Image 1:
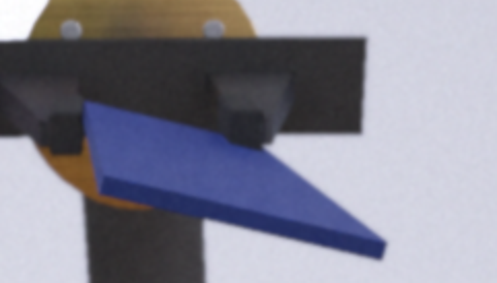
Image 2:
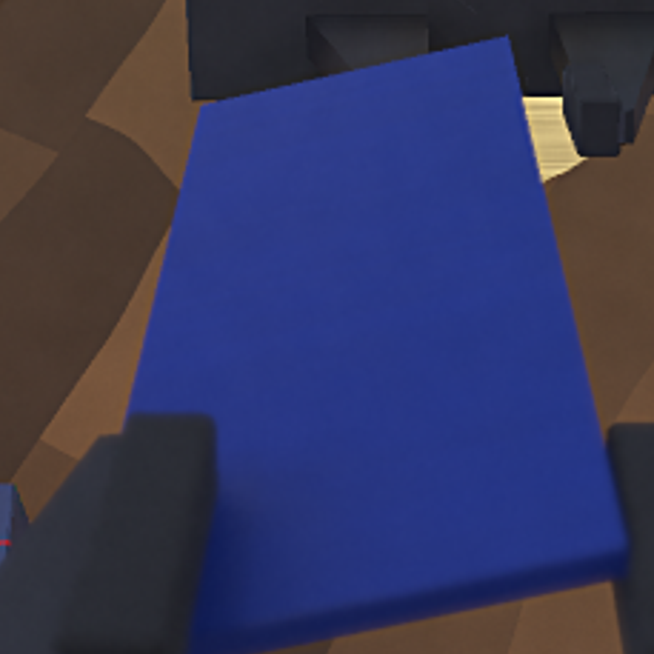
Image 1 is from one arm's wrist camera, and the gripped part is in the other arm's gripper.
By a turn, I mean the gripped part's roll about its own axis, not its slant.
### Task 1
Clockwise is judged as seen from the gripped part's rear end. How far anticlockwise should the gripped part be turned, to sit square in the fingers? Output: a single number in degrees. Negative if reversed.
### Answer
-14
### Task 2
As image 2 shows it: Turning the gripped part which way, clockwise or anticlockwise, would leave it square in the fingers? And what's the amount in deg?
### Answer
14° clockwise
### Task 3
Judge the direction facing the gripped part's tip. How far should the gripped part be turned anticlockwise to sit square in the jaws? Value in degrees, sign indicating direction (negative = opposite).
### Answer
+14
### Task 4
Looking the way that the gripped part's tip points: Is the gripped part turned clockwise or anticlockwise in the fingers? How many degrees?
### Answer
14° anticlockwise
